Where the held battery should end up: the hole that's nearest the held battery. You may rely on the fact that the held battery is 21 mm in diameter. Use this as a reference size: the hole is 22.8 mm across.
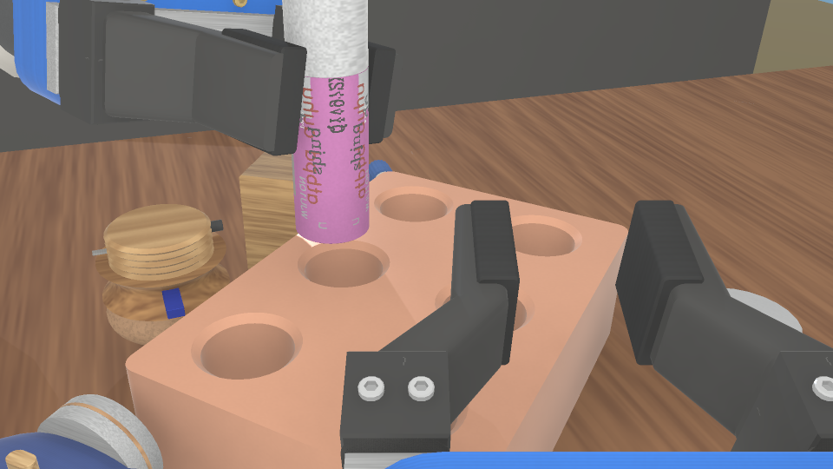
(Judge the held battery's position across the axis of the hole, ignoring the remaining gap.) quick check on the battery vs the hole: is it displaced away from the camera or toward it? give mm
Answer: away from the camera, 3 mm
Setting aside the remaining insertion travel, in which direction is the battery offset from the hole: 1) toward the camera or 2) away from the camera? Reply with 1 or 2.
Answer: 2
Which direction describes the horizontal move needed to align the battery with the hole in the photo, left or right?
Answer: Right
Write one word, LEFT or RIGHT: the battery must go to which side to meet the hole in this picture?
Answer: RIGHT
